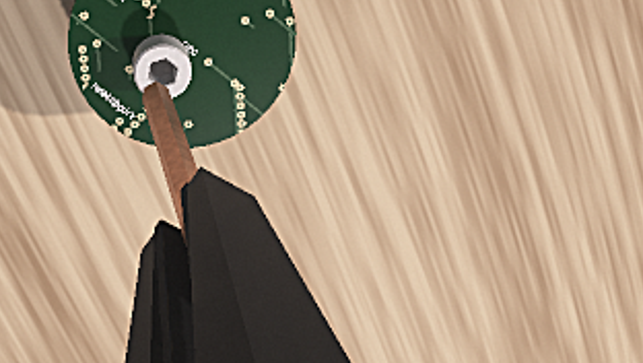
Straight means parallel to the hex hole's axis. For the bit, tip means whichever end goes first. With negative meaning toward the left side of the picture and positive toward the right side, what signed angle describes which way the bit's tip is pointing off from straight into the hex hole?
-6°

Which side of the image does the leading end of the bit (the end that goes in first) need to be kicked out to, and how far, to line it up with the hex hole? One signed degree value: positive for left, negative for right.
-6°

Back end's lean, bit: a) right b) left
a

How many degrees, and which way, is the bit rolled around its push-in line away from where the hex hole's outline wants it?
8° counterclockwise.

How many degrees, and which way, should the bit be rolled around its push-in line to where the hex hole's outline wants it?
8° clockwise.

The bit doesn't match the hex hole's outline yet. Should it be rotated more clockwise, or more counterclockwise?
It should be rotated more clockwise.

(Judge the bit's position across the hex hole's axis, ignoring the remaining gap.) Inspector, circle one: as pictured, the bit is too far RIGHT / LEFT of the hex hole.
Left

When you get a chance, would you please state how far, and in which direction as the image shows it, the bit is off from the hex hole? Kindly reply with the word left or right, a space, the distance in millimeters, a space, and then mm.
left 1.7 mm

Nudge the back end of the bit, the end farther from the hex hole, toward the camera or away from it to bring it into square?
Toward the camera

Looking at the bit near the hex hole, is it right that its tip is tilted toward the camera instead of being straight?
Yes
